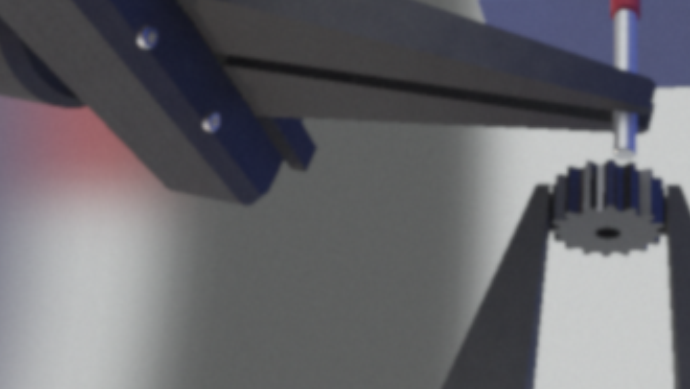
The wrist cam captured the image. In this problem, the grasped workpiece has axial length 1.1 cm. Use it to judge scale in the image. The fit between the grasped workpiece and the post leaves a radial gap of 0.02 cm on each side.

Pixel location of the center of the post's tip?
(624, 155)

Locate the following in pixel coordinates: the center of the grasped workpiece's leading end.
(608, 187)

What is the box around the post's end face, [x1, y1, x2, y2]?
[613, 149, 636, 161]

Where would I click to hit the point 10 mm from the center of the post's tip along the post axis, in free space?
(624, 193)

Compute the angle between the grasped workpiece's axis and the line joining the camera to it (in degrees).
61°

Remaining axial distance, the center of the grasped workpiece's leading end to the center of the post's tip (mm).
9.7 mm

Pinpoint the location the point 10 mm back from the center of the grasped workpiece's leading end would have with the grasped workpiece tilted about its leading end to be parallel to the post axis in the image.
(607, 228)

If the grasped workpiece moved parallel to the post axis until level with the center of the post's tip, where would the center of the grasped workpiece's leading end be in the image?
(609, 149)

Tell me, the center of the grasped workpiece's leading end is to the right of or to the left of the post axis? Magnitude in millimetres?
Left, 3.6 mm

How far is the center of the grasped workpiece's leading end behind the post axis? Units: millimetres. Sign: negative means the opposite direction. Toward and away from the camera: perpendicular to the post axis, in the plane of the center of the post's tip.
-2.3

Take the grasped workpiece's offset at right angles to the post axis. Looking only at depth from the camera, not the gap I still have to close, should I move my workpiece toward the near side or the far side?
Toward the far side.
